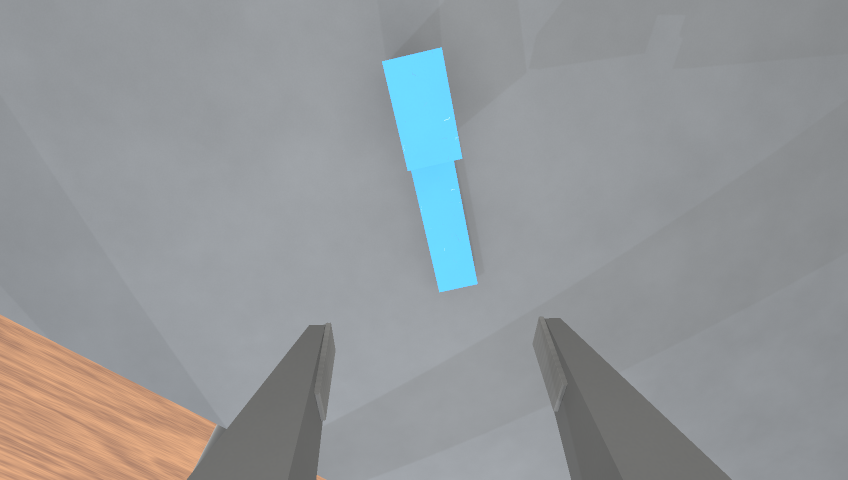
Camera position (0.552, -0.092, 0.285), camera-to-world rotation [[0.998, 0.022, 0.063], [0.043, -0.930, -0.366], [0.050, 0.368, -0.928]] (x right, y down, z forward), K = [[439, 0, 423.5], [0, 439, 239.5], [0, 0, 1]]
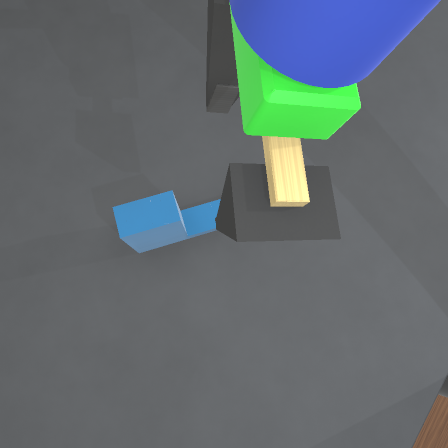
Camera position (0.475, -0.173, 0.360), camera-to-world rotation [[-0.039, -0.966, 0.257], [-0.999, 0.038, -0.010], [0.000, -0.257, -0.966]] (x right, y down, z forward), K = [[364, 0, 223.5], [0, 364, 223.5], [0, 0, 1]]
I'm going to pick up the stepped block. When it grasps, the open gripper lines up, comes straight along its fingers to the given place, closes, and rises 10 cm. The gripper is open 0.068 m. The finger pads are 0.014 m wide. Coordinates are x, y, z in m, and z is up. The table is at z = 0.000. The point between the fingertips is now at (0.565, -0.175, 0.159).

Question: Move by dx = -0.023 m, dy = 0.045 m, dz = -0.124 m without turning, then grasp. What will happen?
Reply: A finger hits the stepped block on the way in.

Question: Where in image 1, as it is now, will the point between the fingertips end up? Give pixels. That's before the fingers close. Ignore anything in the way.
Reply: (382, 139)

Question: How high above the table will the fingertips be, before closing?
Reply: 0.035 m

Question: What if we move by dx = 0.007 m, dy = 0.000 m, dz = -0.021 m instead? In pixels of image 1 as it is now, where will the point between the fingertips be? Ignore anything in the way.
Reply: (450, 301)

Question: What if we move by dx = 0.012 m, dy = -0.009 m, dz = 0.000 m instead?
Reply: (468, 356)
